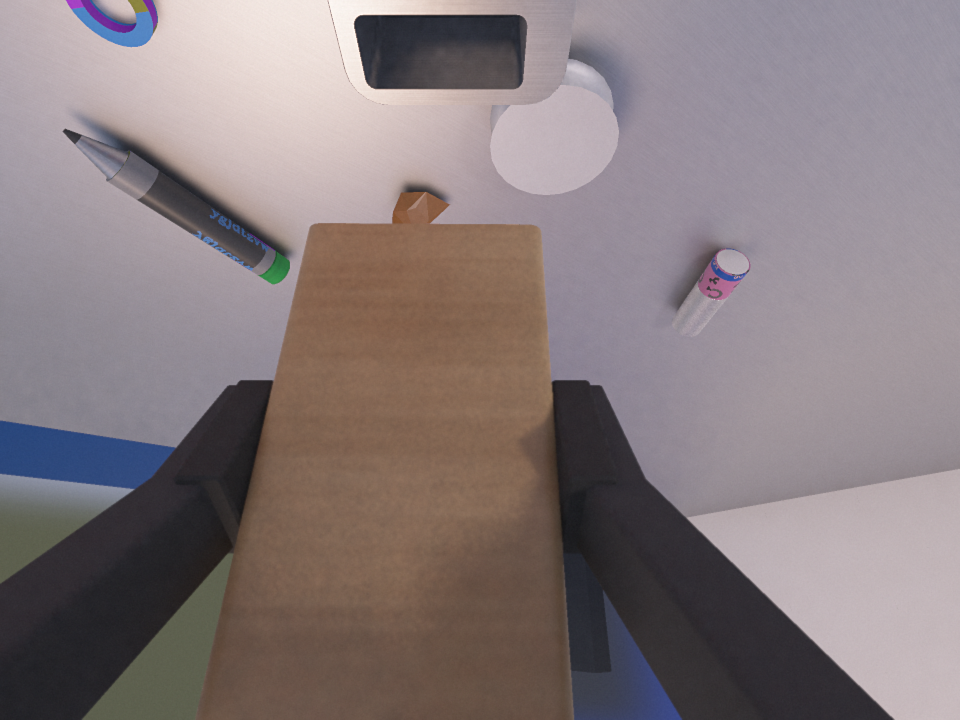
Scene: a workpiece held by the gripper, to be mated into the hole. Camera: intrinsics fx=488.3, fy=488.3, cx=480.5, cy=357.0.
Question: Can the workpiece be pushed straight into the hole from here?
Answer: Yes. It's lined up and straight, so push it straight in.

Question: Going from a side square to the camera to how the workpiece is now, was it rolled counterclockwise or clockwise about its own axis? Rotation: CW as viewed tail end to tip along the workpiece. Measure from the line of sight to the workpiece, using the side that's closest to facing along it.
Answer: counterclockwise

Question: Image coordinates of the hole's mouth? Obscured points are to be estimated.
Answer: [442, 54]

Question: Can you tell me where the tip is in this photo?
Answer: [429, 255]

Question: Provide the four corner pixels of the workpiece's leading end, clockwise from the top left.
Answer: [308, 222], [540, 224], [531, 283], [334, 282]

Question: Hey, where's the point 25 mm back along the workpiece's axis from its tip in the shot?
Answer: [421, 351]

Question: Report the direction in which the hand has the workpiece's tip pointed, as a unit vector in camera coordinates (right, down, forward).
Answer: [0.01, -0.88, 0.47]

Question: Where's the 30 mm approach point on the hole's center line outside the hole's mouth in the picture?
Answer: [438, 118]

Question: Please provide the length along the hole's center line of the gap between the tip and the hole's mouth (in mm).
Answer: 78.8

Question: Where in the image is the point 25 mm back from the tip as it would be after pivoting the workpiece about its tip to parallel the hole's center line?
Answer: [422, 350]

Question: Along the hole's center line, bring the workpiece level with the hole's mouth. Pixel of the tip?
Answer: [442, 54]

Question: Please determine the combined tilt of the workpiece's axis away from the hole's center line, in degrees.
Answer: 0
